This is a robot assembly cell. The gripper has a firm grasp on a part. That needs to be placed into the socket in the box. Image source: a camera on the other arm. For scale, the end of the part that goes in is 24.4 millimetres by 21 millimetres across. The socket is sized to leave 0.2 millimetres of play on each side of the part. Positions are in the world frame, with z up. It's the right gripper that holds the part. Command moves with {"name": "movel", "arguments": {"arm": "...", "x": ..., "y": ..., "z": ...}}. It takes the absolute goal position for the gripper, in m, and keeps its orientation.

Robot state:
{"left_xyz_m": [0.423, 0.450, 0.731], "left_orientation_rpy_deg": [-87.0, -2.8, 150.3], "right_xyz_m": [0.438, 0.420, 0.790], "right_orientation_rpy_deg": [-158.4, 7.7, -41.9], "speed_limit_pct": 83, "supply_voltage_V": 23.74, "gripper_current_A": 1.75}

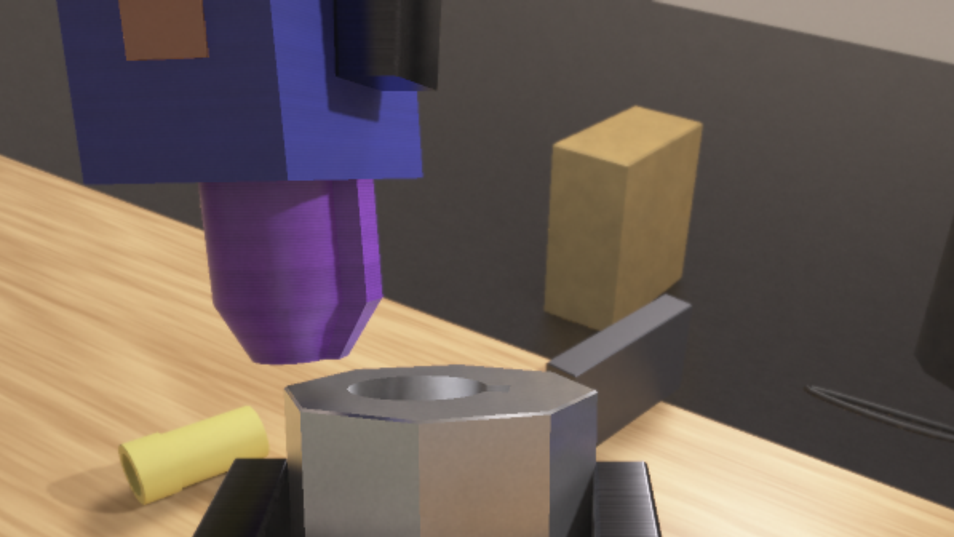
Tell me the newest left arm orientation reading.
[-87.0, -2.8, 150.3]

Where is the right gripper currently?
[0.438, 0.420, 0.790]
